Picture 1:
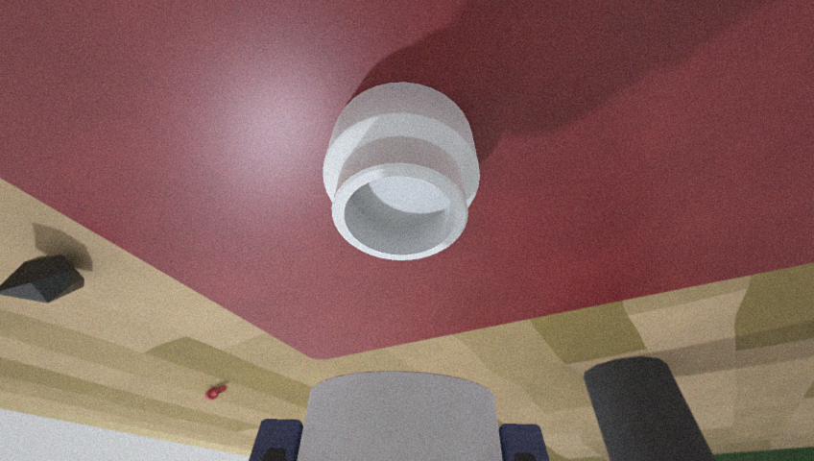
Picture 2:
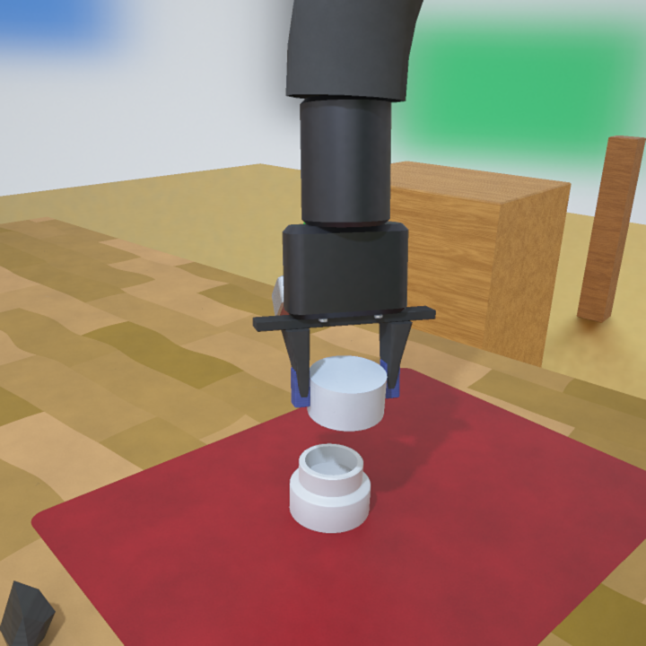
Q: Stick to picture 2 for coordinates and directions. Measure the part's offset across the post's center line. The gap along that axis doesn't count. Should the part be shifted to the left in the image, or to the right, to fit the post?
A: It should be shifted to the left.
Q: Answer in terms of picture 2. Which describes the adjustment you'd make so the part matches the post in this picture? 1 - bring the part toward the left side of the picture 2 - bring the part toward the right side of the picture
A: 1
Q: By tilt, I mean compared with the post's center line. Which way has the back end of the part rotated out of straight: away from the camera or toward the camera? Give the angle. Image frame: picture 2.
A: Toward the camera, 3°
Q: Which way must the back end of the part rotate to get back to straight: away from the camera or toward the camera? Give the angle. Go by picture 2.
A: Away from the camera, 3°
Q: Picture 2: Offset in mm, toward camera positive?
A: 17 mm
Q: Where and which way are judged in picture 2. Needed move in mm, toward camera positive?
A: -17 mm
